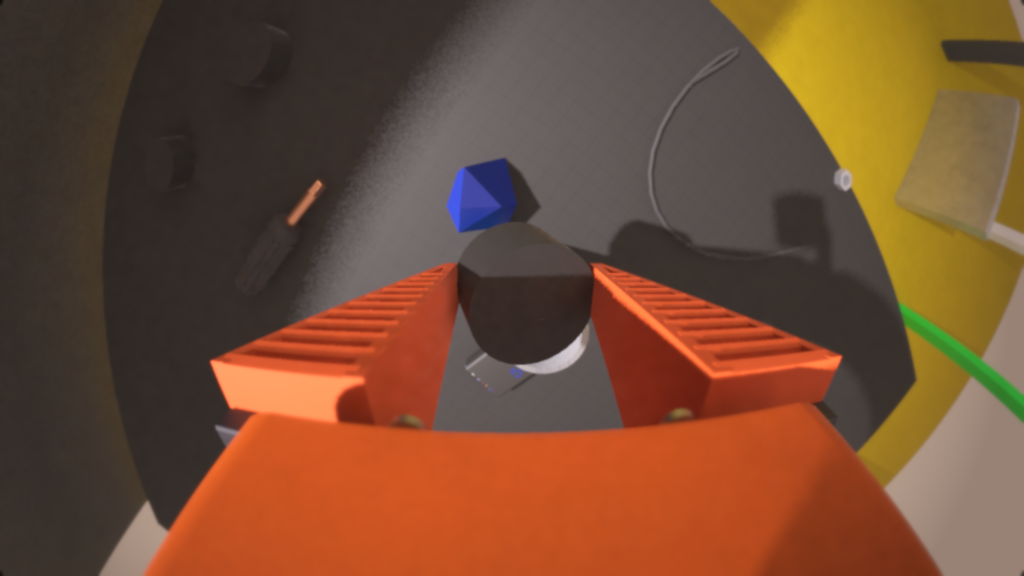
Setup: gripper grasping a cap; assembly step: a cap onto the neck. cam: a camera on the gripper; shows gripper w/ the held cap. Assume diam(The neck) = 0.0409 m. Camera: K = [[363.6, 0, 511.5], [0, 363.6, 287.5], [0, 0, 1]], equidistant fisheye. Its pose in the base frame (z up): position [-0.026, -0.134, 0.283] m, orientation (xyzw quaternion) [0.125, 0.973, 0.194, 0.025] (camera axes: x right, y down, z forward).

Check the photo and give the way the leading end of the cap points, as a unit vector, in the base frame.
[0.28, -0.12, -0.95]
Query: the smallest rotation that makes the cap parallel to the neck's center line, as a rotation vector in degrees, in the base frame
[7, 16, 0]
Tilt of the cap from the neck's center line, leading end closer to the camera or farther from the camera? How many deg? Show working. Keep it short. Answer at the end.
Leading end at [510, 277]
20 mm back along its center line: [528, 299]
If it were straight, that would be at [510, 298]
The difference has a component of 4.1 px farther from the camera
At about 2.64 px/mm, that's 4.1 / 2.64 = 1.6 mm
Its rear end leans asin(1.6 / 20) = 5° that way, so its leading end points closer to the camera
So: closer, 5°
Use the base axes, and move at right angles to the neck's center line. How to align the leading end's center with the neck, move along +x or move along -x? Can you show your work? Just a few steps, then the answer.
Move right ≈ 11.8 mm, along [-0.99, 0.15, 0.00]
Move farther from the camera ≈ 33.4 mm, along [0.15, 0.99, 0.00]
x: 11.8 × -0.99 + 33.4 × 0.15 = -6.7 mm
So: -x
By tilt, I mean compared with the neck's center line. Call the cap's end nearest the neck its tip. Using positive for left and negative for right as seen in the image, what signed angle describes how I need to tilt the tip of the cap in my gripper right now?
-17°
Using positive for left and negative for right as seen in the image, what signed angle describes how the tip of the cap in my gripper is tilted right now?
17°
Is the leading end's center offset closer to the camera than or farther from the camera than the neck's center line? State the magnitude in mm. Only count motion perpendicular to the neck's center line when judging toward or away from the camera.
closer, 33.4 mm
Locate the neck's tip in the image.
[545, 338]
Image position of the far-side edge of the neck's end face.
[547, 373]
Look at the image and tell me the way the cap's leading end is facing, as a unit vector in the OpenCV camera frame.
[-0.30, -0.41, 0.86]
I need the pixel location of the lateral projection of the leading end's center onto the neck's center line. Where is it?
[546, 346]
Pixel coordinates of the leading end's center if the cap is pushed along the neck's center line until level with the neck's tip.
[511, 271]
